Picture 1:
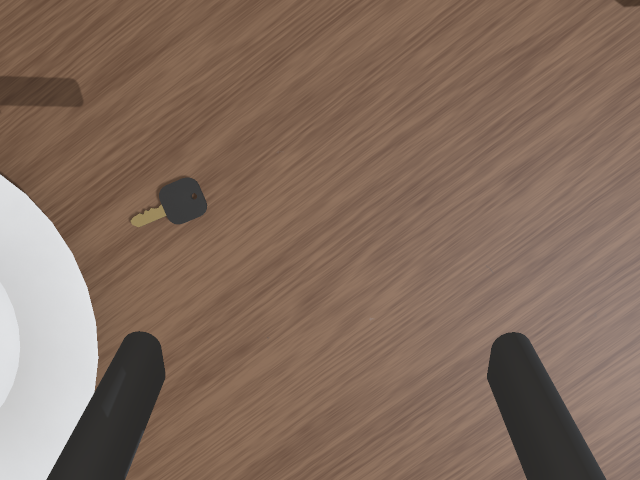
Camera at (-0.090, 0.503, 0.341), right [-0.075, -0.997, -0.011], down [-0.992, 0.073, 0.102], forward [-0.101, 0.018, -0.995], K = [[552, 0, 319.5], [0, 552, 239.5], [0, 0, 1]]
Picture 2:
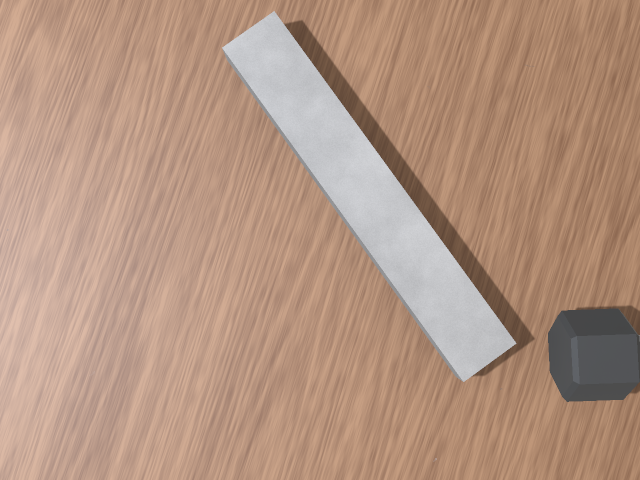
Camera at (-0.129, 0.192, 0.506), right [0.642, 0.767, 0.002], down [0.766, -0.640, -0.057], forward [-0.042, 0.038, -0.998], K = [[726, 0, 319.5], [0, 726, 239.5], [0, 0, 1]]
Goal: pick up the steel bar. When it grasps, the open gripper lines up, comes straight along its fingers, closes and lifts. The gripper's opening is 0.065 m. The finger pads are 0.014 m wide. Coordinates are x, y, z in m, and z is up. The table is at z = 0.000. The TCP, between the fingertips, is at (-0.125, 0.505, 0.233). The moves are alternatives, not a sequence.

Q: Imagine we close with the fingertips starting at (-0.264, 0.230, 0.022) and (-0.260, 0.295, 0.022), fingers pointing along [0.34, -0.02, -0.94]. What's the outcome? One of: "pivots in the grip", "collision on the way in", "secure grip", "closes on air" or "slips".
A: pivots in the grip

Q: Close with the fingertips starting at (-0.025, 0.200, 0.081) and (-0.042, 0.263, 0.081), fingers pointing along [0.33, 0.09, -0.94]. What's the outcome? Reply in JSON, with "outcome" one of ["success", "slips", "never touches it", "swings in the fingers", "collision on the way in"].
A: {"outcome": "never touches it"}
